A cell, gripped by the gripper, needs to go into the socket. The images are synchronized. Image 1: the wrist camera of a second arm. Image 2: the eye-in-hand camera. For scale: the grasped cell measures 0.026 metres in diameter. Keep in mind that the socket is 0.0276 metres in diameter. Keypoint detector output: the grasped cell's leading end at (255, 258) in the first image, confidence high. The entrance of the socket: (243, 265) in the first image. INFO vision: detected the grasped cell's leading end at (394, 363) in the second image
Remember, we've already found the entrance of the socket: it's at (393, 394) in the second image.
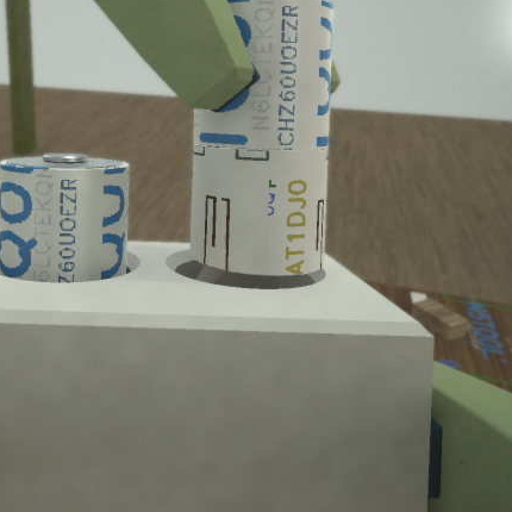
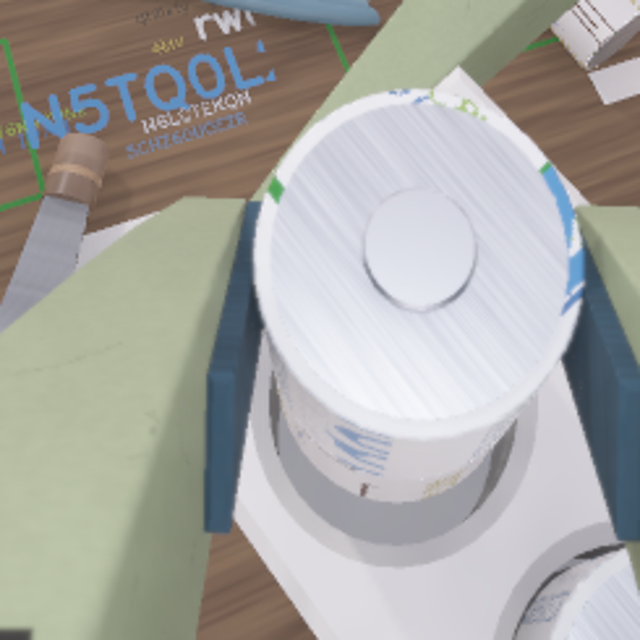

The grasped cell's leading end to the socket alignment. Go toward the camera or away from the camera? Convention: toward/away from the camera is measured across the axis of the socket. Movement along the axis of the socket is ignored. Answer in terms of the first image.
Away

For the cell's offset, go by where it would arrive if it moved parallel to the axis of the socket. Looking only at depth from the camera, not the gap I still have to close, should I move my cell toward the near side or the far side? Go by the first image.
Toward the far side.

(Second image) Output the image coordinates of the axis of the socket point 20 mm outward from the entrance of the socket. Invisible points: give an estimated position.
(401, 361)

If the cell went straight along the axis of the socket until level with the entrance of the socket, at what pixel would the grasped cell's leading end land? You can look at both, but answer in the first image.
(254, 267)

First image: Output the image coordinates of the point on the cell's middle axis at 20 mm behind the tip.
(258, 158)

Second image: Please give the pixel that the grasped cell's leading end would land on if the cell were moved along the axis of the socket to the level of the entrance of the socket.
(394, 366)

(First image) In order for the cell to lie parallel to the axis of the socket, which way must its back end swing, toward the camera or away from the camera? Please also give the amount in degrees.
0°

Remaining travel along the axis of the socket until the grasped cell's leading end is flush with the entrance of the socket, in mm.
1.9 mm

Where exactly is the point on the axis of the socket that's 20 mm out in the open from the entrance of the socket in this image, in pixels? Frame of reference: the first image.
(246, 166)

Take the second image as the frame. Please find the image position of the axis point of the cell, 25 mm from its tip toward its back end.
(404, 316)
